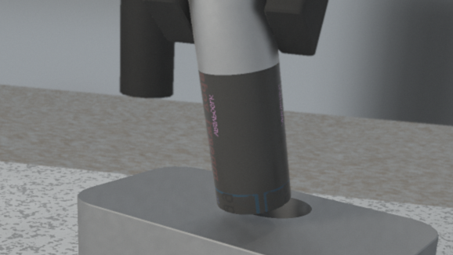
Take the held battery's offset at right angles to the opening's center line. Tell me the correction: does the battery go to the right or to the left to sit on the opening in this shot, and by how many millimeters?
To the right, 6.1 millimeters
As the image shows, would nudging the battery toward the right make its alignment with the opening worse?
No
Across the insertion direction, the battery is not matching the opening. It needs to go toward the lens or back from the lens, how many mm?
Back from the lens, 10.8 mm.
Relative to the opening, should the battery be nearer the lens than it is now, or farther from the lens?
Farther
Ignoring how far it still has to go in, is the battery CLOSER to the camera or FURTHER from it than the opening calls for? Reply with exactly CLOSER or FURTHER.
CLOSER
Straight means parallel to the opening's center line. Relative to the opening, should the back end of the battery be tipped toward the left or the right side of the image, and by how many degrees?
Toward the right side, 9 degrees
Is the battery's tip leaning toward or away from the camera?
It's leaning away from the camera.
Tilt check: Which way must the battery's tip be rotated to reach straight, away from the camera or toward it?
The tip must be rotated 7° toward the camera.
